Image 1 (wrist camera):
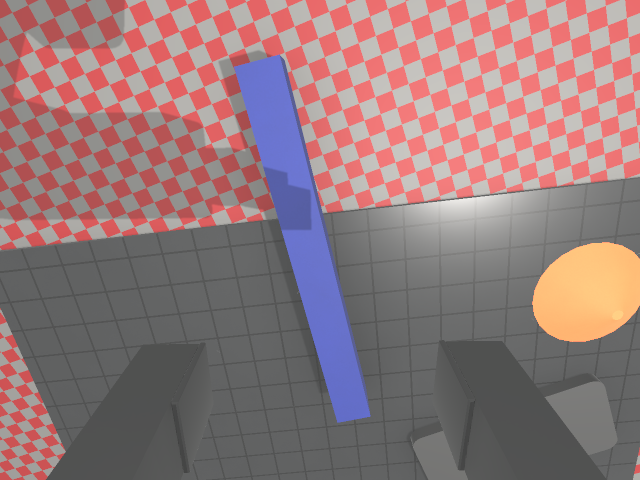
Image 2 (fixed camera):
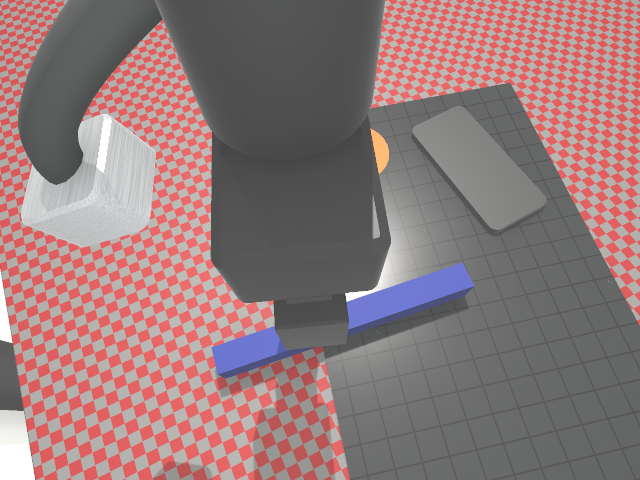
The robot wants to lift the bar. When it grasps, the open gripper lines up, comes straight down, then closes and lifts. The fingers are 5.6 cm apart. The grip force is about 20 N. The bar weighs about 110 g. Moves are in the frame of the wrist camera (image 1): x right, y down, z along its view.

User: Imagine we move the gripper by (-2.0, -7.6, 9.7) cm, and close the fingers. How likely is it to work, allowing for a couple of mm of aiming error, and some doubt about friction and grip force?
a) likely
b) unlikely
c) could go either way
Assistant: a

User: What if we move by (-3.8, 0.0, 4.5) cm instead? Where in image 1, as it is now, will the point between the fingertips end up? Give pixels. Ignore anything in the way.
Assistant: (217, 330)

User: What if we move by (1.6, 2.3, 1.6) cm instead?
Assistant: (377, 432)

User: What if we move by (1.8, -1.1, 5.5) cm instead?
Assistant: (368, 296)

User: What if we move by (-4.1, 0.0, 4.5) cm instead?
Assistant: (209, 330)

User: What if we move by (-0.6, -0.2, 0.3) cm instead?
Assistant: (299, 361)

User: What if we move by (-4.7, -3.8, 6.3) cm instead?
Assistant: (207, 227)

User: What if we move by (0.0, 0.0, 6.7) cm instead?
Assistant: (320, 318)

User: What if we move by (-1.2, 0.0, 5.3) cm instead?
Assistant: (291, 325)
